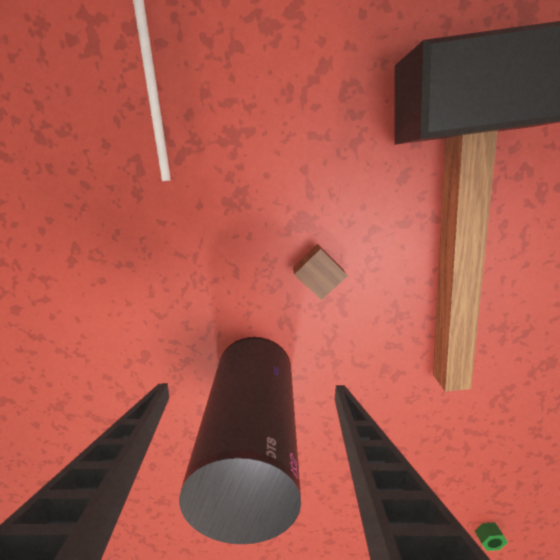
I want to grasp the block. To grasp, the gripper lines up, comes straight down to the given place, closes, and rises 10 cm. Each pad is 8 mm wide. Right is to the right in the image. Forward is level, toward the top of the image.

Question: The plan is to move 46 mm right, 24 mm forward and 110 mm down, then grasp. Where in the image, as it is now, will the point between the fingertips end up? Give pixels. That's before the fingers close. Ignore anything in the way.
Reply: (320, 271)

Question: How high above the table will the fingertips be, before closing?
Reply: 10 mm

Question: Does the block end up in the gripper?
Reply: Yes.

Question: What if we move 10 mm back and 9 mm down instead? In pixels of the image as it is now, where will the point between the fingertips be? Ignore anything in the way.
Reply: (254, 396)

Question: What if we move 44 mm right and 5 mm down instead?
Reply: (344, 383)
